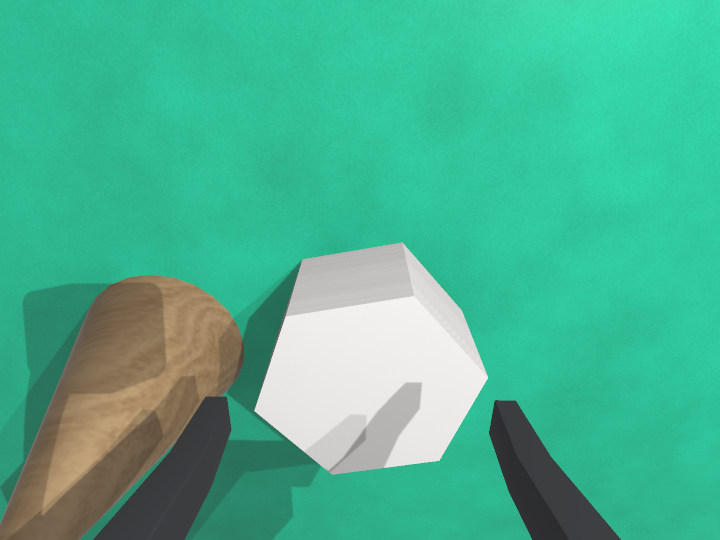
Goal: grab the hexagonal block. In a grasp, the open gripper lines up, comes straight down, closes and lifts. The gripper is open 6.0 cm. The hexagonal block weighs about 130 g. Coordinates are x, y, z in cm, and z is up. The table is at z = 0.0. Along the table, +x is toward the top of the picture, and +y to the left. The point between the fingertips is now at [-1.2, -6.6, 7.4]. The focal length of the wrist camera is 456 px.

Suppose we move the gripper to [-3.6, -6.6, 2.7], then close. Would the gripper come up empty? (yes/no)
yes

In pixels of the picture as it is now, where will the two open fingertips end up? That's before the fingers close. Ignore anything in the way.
[273, 371] and [448, 373]

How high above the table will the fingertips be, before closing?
2.7 cm

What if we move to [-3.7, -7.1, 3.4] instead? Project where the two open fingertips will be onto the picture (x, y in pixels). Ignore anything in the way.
[287, 385] and [468, 388]

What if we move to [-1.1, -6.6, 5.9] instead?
[243, 367] and [477, 370]

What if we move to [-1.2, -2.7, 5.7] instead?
[98, 367] and [327, 370]
